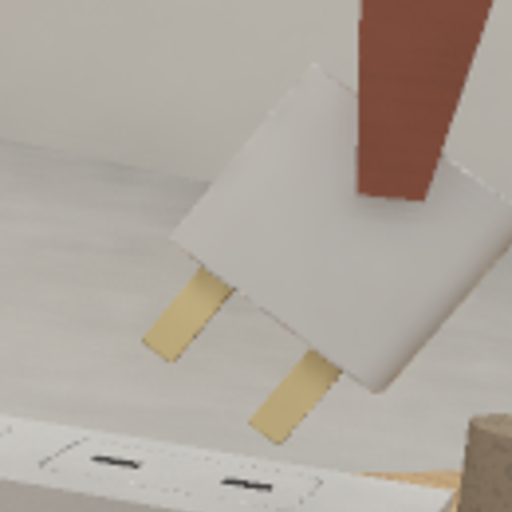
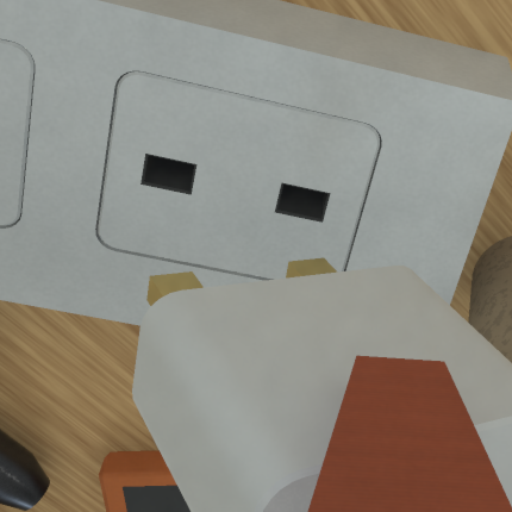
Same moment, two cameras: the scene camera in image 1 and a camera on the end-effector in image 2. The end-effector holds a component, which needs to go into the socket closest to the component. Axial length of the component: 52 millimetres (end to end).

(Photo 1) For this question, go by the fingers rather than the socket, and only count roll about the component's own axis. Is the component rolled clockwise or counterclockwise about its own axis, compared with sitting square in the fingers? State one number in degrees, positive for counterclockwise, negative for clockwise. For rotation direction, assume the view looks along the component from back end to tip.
-8
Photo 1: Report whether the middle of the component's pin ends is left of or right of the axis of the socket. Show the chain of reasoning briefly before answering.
Tip at (209, 393), socket at (181, 473)
Gap along the axis ≈ 15.4 mm
Pushed straight in, it lands at (195, 482)
Its miss has a component of 15.4 px right
Scale that way ≈ 6.18 px/mm
Offset = 15.4 / 6.18 = 2.5 mm
Answer: Right
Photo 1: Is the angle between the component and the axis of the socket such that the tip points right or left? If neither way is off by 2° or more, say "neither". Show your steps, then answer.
Tip at (209, 393)
30 mm back along its center line: (330, 250)
If it were straight, that would be at (237, 215)
The difference has a component of 97.3 px right
At about 6.45 px/mm, that's 97.3 / 6.45 = 15.1 mm
Its back end leans asin(15.1 / 30) = 30° that way, so its tip points left
Answer: Left
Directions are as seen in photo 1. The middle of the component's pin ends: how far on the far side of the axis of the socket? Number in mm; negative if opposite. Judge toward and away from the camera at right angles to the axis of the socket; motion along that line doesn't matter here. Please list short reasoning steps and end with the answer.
Photo 1: tip at (209, 393), socket at (181, 473)
Photo 2: tip at (238, 276), socket at (236, 188)
Let g be the gap along the axis, d the offset away from photo 1's camera, and s the offset to the right in photo 1
s ≈ 2.5 mm
In photo 1 it looks 13.9 mm out along the axis: 0.98 g + 0.18 d = 13.9
In photo 2 it looks 12.8 mm out along the axis: 0.52 g - 0.83 d - 0.2 s = 12.8
Solving: g = 15.4 mm, d = -6.4 mm
Answer: -6.4
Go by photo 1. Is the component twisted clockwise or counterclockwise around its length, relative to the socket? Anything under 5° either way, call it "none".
none
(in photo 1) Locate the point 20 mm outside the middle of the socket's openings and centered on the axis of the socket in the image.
(199, 358)
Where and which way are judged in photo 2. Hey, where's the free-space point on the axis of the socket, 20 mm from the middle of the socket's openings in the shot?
(217, 257)
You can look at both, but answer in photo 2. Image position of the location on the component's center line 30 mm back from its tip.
(329, 391)
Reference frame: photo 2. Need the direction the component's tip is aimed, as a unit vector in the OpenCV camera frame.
[-0.55, -0.40, 0.73]
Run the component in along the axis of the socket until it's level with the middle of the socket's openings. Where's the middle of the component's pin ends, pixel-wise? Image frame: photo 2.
(251, 222)
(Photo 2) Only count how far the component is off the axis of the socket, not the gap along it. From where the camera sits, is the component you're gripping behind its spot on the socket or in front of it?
Behind
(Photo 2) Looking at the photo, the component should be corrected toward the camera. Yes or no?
Yes
